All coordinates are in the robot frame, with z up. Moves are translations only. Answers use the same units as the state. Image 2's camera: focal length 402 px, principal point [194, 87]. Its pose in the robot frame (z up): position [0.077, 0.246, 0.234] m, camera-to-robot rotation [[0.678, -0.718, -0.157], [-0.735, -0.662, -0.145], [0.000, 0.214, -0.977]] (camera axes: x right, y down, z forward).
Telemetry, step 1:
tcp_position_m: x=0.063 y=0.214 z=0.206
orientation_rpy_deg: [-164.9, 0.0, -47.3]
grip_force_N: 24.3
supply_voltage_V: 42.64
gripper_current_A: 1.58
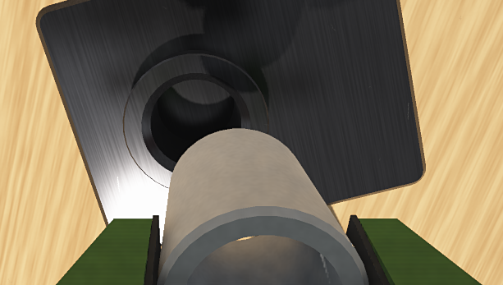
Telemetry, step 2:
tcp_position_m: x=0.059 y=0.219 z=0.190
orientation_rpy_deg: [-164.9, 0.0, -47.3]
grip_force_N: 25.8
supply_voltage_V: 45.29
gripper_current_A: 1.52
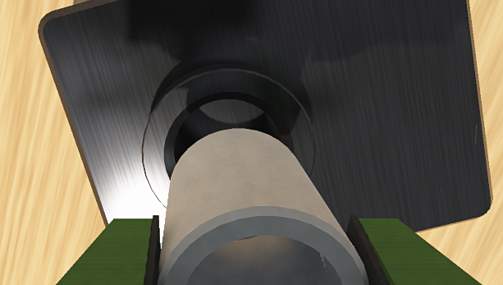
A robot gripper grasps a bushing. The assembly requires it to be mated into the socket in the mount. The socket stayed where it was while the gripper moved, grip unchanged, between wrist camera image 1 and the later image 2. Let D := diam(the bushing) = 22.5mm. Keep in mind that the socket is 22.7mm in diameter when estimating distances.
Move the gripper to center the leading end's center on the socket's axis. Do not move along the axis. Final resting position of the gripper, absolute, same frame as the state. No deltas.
x=0.059 y=0.219 z=0.190

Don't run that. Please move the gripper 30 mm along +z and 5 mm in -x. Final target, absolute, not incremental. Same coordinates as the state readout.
x=0.054 y=0.219 z=0.220
